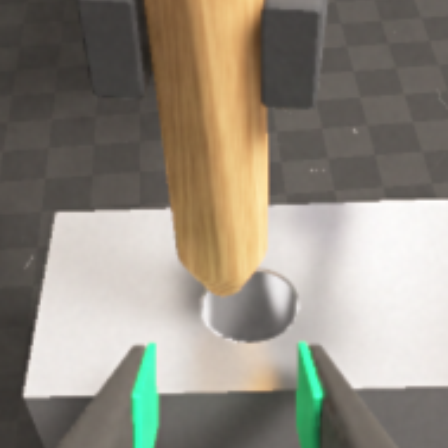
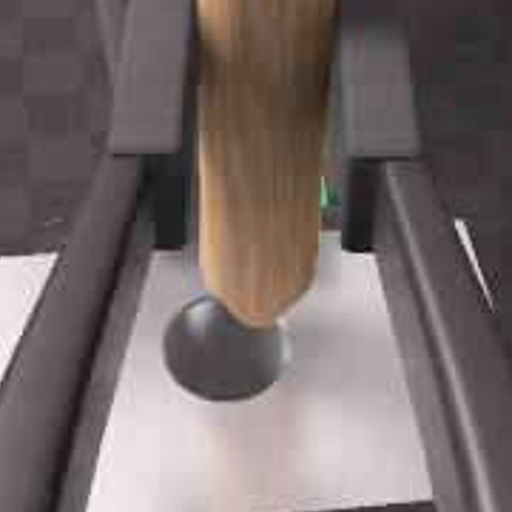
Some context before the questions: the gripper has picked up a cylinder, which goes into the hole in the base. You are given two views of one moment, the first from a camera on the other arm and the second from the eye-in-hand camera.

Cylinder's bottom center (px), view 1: (224, 282)
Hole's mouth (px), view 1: (249, 303)
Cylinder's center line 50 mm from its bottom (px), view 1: (208, 37)
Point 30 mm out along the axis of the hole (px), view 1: (246, 183)
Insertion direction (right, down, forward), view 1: [0.04, 0.62, 0.78]
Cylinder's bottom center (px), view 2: (257, 308)
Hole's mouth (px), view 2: (226, 345)
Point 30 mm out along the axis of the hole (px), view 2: (227, 203)
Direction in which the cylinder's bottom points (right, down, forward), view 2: [0.00, 0.80, 0.60]
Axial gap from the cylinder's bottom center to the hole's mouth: 7.0 mm
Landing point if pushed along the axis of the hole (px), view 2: (256, 338)
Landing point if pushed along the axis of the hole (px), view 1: (225, 307)
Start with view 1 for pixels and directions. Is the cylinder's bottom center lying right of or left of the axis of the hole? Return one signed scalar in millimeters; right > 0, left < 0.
-4.5
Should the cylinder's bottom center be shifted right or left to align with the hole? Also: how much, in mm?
Right, 4.5 mm
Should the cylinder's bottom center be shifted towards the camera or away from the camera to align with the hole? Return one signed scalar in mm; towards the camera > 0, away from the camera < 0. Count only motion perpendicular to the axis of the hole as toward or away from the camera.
-0.6
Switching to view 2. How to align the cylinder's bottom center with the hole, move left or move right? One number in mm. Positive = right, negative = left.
-4.4
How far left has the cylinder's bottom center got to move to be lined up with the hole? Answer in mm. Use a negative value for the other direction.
4.4
